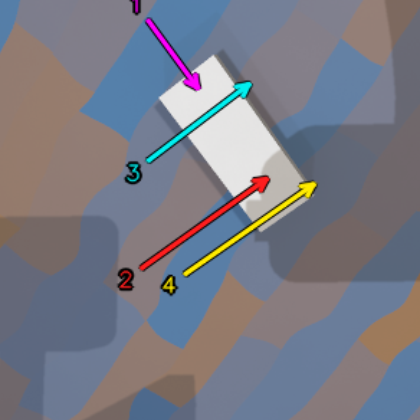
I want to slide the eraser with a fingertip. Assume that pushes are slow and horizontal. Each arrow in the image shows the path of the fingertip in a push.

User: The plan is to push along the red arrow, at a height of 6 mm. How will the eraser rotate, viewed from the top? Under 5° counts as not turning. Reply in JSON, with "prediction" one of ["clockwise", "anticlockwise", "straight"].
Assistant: {"prediction": "anticlockwise"}
